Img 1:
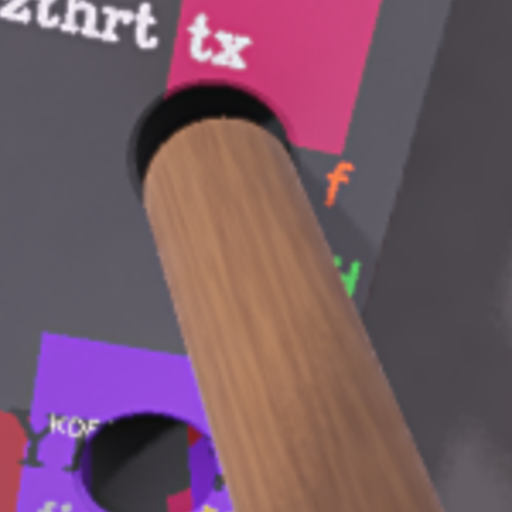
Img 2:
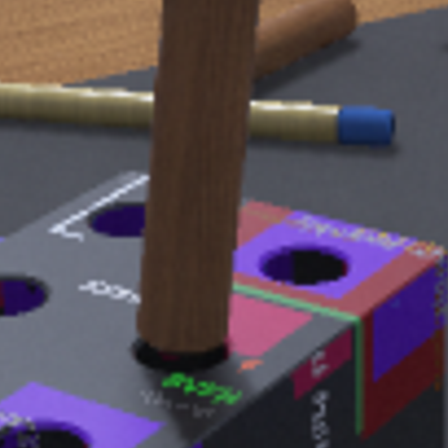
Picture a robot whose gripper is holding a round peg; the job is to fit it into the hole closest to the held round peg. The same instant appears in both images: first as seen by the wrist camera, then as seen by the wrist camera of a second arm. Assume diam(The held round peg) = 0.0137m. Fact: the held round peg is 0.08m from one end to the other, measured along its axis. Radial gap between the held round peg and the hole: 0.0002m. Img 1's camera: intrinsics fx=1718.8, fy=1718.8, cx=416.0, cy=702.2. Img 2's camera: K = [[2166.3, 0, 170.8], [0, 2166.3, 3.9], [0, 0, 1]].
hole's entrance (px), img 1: (214, 162)
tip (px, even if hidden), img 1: (218, 184)
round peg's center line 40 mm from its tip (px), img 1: (307, 431)
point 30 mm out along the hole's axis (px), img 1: (231, 337)
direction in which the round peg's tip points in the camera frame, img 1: [-0.24, -0.67, 0.71]
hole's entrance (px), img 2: (182, 348)
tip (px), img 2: (181, 338)
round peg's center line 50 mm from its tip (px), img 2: (209, 24)
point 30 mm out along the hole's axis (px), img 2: (176, 161)
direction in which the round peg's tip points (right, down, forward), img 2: [-0.08, 0.93, 0.35]
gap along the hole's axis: 2 mm
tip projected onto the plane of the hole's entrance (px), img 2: (181, 351)
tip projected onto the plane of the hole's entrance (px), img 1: (217, 173)

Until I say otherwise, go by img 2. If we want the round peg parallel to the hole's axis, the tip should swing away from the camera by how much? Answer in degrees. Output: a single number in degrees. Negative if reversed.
-2

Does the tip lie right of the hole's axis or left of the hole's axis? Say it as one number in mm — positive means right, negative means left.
0

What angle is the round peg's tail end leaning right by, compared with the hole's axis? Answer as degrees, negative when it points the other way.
6

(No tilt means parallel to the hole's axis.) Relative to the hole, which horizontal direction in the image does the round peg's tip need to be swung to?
Right

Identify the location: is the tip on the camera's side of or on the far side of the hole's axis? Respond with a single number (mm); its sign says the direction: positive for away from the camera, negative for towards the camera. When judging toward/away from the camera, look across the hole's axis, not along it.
-1

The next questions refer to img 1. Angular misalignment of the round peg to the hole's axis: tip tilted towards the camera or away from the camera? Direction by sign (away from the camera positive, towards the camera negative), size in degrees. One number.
0
